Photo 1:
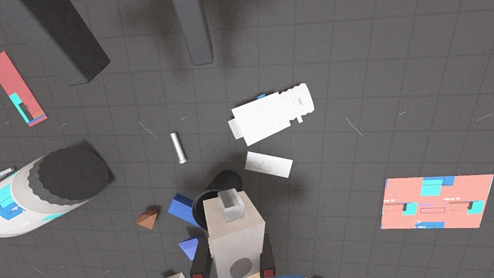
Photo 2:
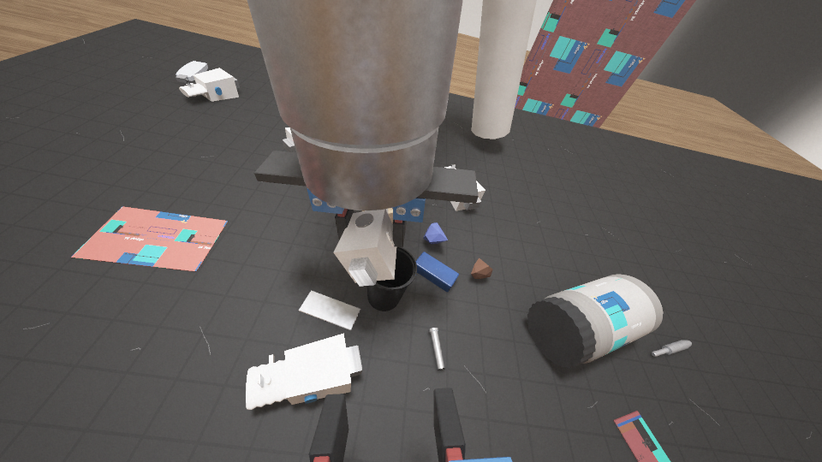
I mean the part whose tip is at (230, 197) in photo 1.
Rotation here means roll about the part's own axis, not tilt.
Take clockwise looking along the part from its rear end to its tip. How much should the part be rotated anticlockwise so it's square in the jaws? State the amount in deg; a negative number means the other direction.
19
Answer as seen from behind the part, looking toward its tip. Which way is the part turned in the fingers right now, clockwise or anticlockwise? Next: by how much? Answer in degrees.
Clockwise, 19 degrees
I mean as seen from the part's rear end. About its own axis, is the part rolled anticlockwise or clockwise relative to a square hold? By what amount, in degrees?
Clockwise, 19 degrees
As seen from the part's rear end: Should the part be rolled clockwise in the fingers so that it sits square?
No
